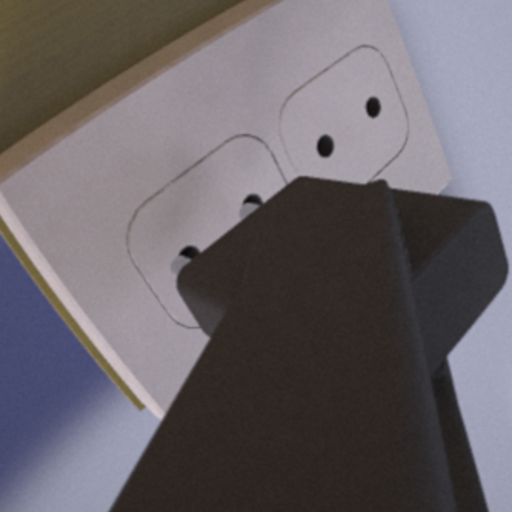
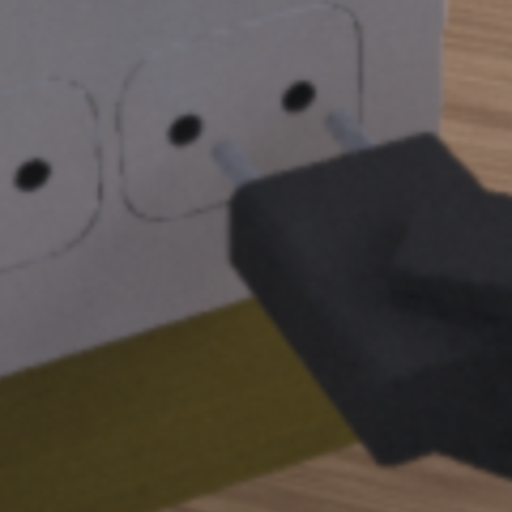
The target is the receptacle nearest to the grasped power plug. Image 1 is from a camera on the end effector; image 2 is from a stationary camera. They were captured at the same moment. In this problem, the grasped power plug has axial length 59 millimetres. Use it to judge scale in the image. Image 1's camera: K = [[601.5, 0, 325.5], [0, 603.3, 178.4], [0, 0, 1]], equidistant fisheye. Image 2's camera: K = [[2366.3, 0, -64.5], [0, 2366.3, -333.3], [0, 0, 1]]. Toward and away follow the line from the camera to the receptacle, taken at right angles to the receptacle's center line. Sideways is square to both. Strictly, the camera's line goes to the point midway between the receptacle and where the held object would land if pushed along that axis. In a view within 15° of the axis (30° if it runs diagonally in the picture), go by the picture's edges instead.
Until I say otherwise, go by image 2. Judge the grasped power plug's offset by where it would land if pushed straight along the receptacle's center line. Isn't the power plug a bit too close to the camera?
No
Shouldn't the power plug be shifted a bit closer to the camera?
Yes
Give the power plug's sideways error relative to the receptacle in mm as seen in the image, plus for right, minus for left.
+2 mm
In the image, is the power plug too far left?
No
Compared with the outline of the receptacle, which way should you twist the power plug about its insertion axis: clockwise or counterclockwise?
Twist it counterclockwise.
